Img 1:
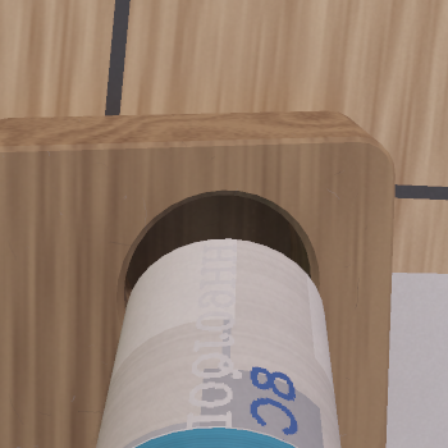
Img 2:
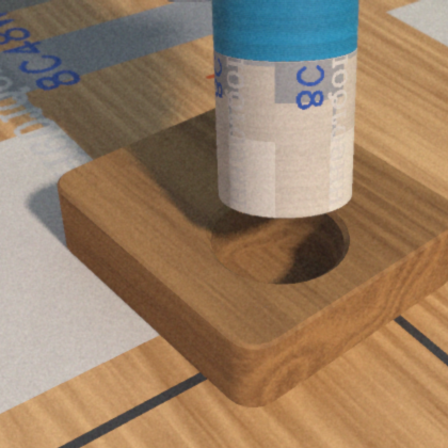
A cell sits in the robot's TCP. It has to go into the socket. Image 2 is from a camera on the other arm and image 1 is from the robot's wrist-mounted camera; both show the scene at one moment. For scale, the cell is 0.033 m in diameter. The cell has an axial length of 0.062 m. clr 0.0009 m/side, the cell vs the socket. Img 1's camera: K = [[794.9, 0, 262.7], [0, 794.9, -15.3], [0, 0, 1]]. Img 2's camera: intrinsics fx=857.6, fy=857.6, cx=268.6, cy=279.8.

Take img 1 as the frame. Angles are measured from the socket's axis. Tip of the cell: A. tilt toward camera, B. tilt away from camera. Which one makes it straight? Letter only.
B
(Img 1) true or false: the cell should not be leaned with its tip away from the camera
false
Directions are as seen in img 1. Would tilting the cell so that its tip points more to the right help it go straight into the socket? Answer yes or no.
no
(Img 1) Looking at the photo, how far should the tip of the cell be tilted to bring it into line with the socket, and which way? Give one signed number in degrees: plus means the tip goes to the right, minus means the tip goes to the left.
-13°
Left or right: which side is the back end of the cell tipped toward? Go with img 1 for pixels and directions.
Left
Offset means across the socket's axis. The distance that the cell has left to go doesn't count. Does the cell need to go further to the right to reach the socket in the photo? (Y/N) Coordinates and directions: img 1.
Y
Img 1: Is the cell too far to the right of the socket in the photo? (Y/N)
N
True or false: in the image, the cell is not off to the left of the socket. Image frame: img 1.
False
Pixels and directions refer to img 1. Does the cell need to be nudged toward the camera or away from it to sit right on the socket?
Away from it
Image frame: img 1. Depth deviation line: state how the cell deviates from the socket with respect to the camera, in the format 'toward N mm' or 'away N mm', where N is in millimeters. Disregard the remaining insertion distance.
toward 1.0 mm
